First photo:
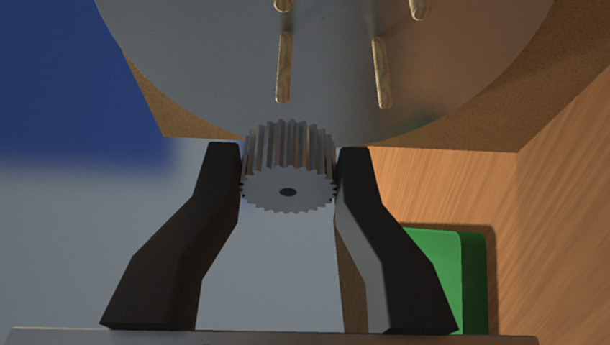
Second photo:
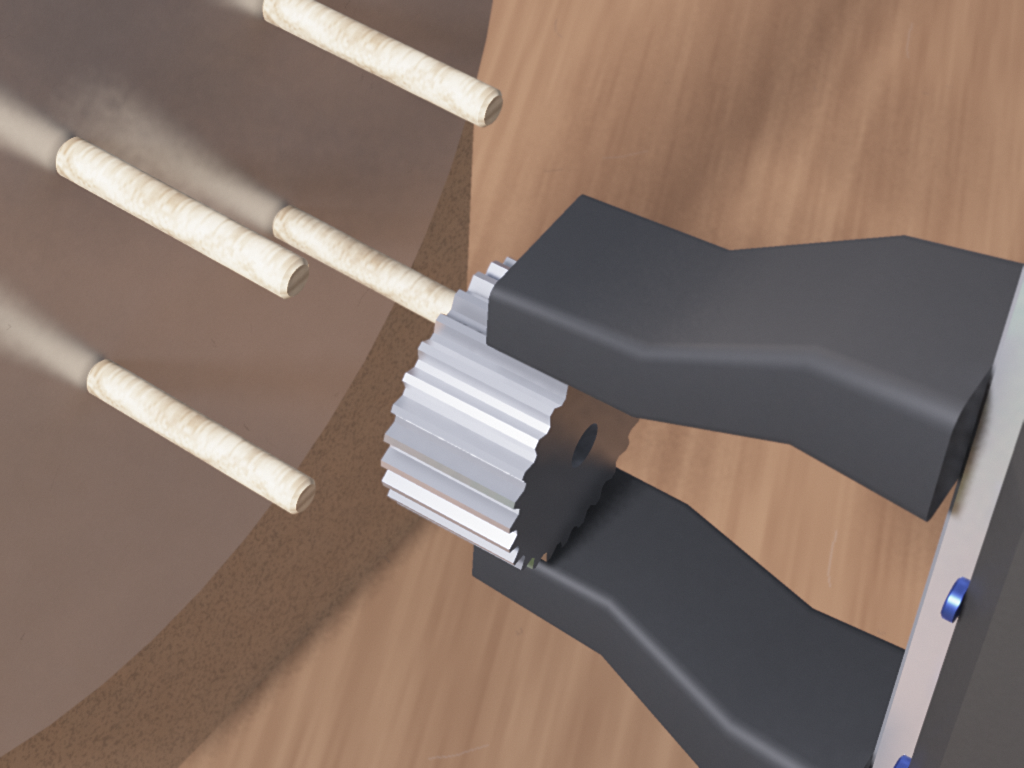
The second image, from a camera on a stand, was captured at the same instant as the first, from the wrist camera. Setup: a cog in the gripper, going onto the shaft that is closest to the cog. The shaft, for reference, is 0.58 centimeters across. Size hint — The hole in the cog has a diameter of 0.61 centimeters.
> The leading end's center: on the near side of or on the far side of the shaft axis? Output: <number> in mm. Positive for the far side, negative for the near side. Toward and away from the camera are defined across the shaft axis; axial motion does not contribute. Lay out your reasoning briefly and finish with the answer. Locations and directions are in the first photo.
The first photo: leading end at (289, 149), shaft at (282, 100)
The second photo: leading end at (459, 381), shaft at (298, 280)
Let g be the gap along the axis, d the offset away from the first photo's camera, and s the offset to the right in the first photo
s ≈ 3.8 mm
In the first photo it looks 17.6 mm out along the axis: 0.75 g + 0.66 d - 0.01 s = 17.6
In the second photo it looks 23.7 mm out along the axis: 0.89 g - 0.3 d + 0.36 s = 23.7
Solving: g = 24.7 mm, d = -1.3 mm
So: -1.3
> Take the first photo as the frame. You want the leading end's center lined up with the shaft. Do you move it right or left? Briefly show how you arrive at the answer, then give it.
Leading end at (289, 149), shaft at (282, 100)
Gap along the axis ≈ 24.7 mm
Pushed straight on, it lands at (292, 98)
Its miss has a component of 9.4 px right
Scale that way ≈ 2.46 px/mm
Offset = 9.4 / 2.46 = 3.8 mm
So: Left
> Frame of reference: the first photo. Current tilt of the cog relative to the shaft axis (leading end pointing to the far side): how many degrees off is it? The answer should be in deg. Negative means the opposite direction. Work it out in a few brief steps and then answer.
If it were straight, the cog would be seen about 56° from end-on
It's seen about 54° from end-on
Its rear end leans 56 - 54 = 2° to the near side, so its leading end points to the far side
So: 2
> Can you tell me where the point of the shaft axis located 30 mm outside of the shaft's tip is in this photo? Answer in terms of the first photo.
(278, 162)
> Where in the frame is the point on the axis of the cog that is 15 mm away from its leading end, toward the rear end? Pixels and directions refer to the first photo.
(288, 183)
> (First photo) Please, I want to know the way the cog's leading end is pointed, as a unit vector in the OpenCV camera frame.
[0.01, -0.84, 0.54]
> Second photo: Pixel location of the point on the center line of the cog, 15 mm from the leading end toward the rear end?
(561, 433)
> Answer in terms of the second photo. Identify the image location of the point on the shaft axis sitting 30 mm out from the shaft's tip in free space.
(489, 385)
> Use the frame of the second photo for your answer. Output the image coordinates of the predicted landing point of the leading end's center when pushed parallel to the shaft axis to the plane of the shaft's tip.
(305, 296)
